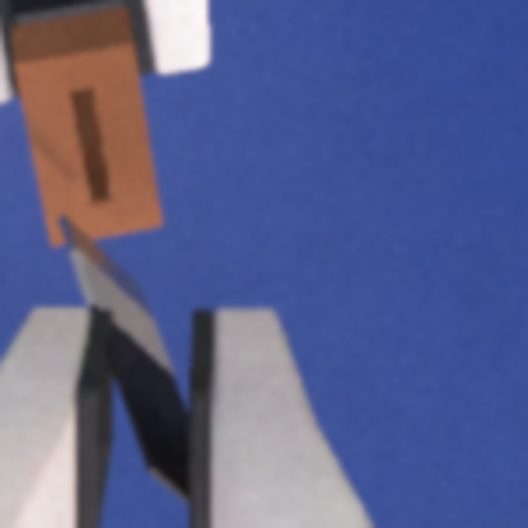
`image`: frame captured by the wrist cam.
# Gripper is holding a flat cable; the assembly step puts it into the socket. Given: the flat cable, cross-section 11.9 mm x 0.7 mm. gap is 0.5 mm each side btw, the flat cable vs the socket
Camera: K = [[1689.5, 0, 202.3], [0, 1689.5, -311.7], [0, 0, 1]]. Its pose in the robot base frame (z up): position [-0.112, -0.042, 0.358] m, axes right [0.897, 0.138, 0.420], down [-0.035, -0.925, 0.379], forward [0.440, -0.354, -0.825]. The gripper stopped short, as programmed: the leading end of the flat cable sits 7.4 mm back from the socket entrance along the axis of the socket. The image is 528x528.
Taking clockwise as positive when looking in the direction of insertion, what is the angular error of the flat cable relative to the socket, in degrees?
-26°
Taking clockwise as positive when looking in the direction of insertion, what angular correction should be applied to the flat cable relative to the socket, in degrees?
26°
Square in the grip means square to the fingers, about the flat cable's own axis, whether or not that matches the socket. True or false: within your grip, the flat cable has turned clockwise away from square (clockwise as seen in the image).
False
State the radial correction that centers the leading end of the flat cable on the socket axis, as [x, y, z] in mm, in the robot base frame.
[-0.8, 4.8, 0.3]
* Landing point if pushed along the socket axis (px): (92, 190)
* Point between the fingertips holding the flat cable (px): (153, 375)
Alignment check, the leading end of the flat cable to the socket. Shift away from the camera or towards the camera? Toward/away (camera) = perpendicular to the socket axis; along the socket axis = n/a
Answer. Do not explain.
Towards
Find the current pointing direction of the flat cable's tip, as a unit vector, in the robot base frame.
[0.11, 0.04, -0.99]
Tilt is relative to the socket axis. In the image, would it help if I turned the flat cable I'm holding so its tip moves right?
Yes
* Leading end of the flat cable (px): (99, 253)
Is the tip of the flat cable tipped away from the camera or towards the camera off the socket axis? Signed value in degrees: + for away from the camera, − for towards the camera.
1
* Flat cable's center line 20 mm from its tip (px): (170, 442)
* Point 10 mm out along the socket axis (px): (101, 234)
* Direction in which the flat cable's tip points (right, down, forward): [-0.31, -0.42, 0.85]
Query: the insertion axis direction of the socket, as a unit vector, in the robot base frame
[0.27, 0.10, -0.96]
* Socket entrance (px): (91, 148)
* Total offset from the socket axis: 4.8 mm
